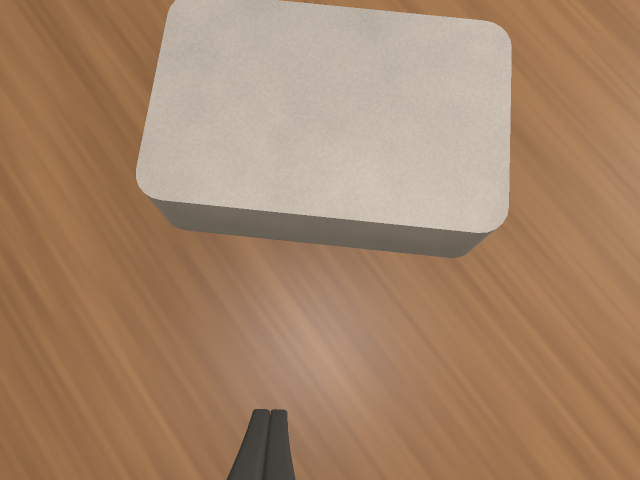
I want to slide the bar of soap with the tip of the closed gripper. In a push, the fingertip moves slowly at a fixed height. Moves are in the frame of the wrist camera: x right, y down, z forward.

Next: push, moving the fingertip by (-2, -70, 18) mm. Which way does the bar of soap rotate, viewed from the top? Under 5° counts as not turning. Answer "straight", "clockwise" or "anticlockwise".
clockwise
